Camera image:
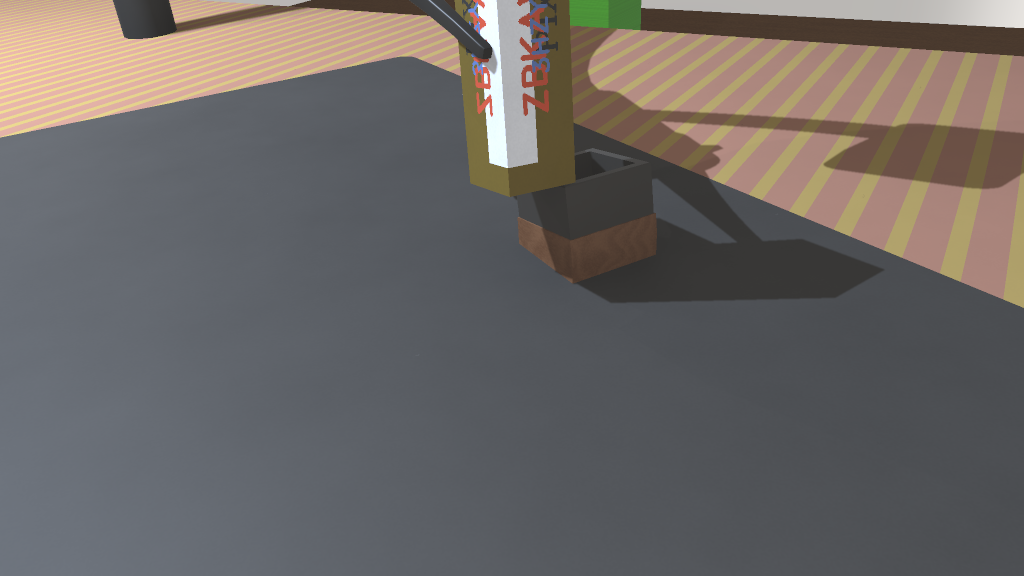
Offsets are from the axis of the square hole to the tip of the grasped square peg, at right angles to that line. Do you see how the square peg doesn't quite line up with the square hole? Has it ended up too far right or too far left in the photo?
It's ended up too far left.

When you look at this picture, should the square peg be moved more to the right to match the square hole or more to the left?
right

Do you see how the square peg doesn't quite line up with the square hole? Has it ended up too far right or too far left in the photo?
It's ended up too far left.

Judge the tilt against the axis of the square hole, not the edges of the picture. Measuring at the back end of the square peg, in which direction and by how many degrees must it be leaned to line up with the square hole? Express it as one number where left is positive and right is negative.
+4°

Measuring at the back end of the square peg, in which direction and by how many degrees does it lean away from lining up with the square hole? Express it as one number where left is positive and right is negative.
-4°

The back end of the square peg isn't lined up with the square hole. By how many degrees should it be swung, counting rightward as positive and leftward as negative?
-4°

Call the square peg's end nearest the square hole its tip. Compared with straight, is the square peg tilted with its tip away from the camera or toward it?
It's tilted with its tip toward the camera.

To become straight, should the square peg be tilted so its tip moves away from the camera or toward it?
It should be tilted so its tip moves away from the camera.

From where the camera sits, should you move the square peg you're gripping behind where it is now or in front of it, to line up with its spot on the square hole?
Behind

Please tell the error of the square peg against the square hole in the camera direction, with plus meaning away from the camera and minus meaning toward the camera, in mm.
-17.1 mm
